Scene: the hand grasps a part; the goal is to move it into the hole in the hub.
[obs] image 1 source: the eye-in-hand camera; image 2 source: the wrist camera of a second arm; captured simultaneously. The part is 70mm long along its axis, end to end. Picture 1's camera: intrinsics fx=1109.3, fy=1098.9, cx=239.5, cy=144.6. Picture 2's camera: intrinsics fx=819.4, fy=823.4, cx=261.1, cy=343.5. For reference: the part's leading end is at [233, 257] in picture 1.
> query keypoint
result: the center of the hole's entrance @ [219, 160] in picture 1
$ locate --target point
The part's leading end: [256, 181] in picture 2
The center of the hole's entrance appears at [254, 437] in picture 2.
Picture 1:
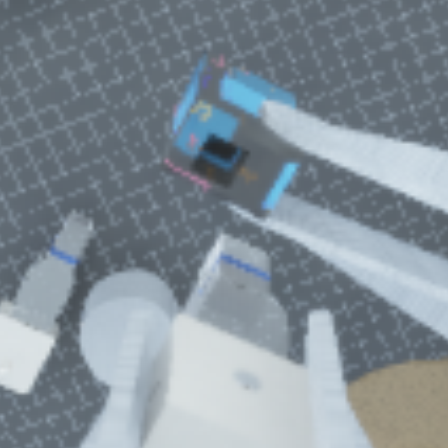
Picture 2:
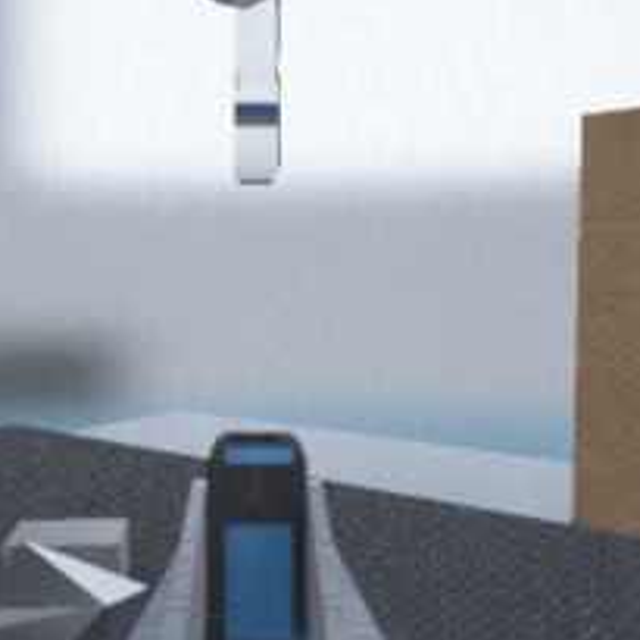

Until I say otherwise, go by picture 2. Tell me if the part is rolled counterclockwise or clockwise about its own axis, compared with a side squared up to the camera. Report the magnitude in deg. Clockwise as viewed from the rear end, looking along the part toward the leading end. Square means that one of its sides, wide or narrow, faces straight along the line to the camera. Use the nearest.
Unclear from this view: probably between 26° clockwise and 6° counterclockwise. I'd look again from closer, or from another side.
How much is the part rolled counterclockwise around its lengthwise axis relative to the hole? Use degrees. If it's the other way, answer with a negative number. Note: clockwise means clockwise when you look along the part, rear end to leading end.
2
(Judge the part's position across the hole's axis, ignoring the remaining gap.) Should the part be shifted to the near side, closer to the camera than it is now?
No
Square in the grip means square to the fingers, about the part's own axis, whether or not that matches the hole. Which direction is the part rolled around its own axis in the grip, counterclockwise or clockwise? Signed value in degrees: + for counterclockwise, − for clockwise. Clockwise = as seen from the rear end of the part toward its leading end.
-25
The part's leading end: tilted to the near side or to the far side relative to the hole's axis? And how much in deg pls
0°
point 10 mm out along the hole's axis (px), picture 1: [218, 174]
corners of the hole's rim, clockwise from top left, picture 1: [210, 131], [250, 152], [228, 189], [189, 169]
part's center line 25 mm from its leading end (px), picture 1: [232, 316]
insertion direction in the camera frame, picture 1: [0.01, -0.30, 0.95]
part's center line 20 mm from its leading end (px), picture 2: [256, 84]
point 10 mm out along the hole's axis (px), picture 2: [254, 391]
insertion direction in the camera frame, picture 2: [0.00, 1.00, 0.04]
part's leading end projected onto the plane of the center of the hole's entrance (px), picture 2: [256, 440]
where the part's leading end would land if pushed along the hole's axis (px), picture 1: [236, 167]
